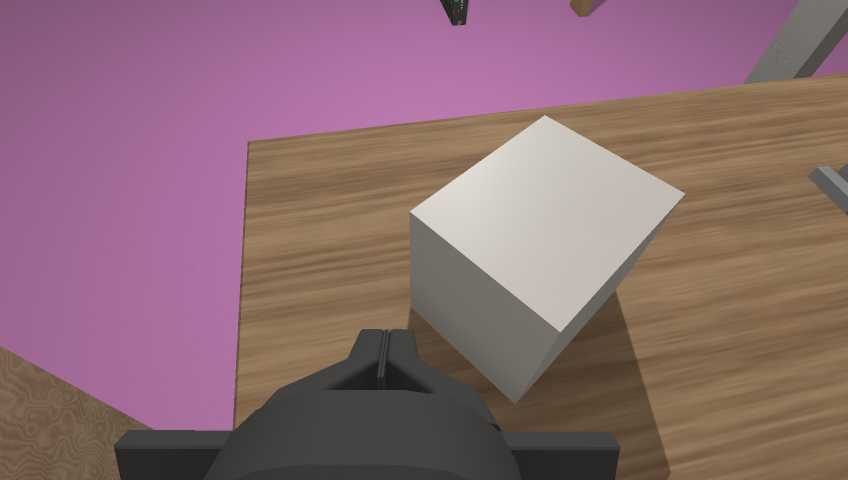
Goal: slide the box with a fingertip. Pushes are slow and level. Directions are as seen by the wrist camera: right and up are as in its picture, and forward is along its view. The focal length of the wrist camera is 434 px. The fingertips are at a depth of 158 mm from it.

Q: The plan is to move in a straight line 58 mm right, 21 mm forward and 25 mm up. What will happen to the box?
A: It slides, and turns counterclockwise by about 15° (seen from above).

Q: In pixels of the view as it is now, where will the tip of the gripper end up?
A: (531, 280)

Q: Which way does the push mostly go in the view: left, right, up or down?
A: right

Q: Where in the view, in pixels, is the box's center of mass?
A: (530, 257)

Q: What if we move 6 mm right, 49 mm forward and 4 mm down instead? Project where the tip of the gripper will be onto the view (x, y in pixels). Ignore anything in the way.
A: (408, 335)

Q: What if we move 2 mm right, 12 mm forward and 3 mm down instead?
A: (394, 353)
